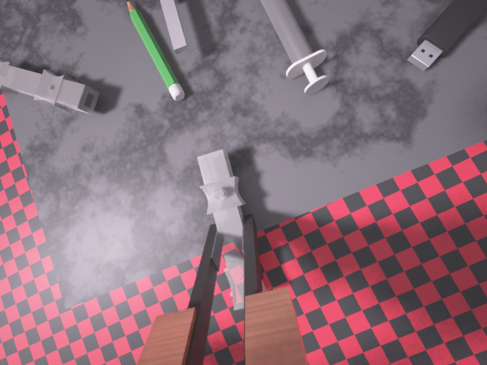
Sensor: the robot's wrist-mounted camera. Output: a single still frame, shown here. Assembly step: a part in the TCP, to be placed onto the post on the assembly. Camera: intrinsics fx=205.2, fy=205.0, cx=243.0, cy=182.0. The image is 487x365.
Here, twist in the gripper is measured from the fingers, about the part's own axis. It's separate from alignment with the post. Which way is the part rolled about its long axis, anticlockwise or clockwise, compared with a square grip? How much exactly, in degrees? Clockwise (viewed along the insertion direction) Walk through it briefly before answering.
Across its leading end, its midline runs from (200, 158) to (225, 150)
Square in the fingers, that would run from (200, 158) to (225, 150)
So it's rolled about 0°
Answer: 0°
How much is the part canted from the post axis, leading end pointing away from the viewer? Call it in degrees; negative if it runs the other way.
-1
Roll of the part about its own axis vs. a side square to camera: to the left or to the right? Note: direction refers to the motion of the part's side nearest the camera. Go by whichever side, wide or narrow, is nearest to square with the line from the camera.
Left
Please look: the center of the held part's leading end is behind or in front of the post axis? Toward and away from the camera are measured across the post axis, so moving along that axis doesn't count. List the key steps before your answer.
Leading end at (212, 154), post at (181, 49)
Gap along the axis ≈ 70.1 mm
Pushed straight on, it lands at (184, 55)
Its miss has a component of 6.0 px away from the viewer
Scale that way ≈ 1.21 px/mm
Offset = 6.0 / 1.21 = 5.0 mm
Answer: Behind
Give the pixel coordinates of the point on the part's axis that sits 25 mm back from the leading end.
(222, 193)
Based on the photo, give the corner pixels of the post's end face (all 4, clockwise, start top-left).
(173, 50), (186, 45), (188, 49), (176, 54)
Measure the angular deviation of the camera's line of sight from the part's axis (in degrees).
75
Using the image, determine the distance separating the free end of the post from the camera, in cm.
16.1 cm
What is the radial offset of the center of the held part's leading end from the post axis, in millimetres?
5.1
